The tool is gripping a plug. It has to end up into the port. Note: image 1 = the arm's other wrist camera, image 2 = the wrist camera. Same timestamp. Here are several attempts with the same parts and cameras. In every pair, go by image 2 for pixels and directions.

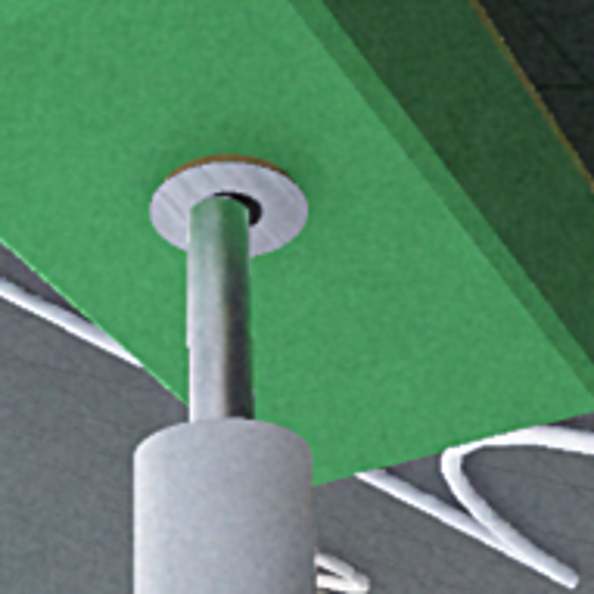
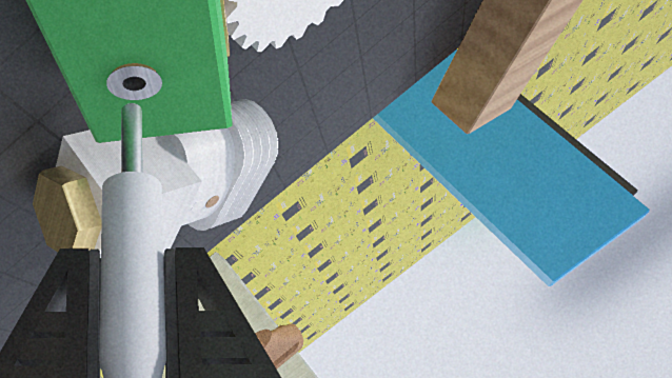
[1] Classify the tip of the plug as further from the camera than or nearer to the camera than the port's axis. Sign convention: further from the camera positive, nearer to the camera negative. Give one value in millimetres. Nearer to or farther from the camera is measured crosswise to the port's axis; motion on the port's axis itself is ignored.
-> 4.1
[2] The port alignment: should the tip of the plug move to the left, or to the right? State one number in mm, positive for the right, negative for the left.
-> 0.6

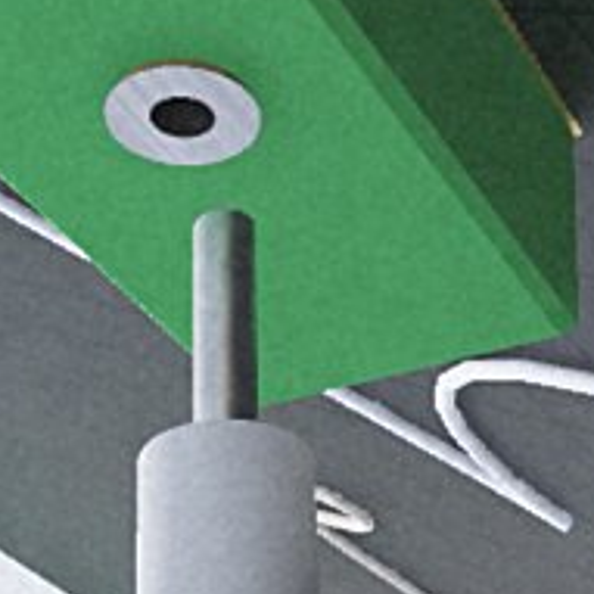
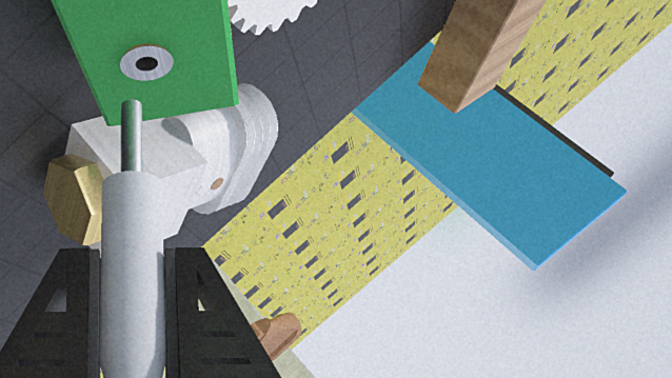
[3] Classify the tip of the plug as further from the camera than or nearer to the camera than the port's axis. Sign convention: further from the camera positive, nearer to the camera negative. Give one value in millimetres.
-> 0.0
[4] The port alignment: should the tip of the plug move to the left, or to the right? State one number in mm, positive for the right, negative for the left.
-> 3.6

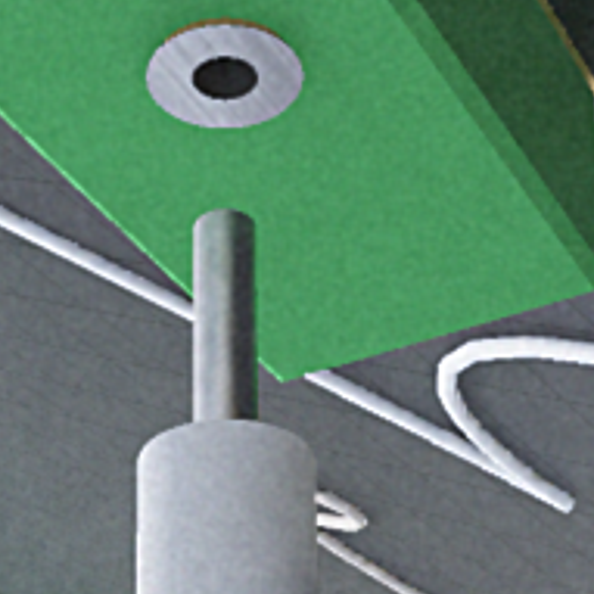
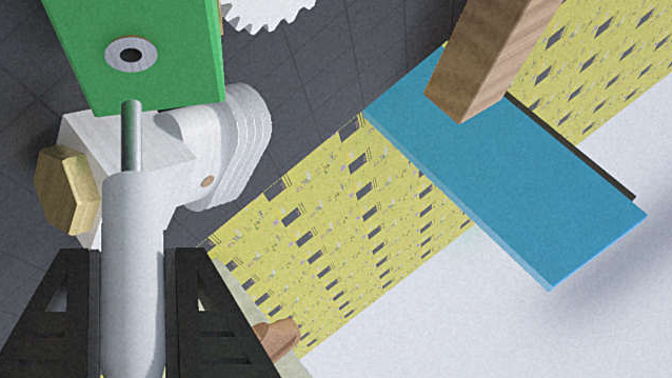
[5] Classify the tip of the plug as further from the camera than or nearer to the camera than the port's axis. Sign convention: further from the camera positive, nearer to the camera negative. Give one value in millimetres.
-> 0.0
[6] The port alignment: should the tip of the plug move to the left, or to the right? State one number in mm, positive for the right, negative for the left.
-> 0.0
